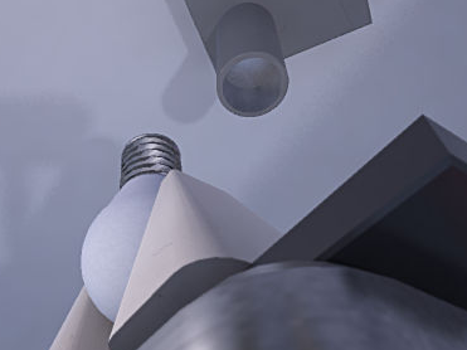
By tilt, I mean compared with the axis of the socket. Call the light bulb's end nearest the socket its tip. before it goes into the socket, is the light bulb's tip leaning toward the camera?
yes
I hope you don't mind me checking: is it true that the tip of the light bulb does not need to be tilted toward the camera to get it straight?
Yes
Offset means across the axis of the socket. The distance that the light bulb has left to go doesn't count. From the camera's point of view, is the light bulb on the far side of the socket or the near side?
The far side
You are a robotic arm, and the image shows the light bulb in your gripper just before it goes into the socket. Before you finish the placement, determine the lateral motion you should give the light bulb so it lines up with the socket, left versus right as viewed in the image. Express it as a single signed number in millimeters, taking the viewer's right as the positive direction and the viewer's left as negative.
+28.9 mm
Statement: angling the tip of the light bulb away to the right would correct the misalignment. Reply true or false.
true
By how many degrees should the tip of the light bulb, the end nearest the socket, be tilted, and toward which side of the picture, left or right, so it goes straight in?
6° to the right
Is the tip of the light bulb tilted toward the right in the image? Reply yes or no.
no
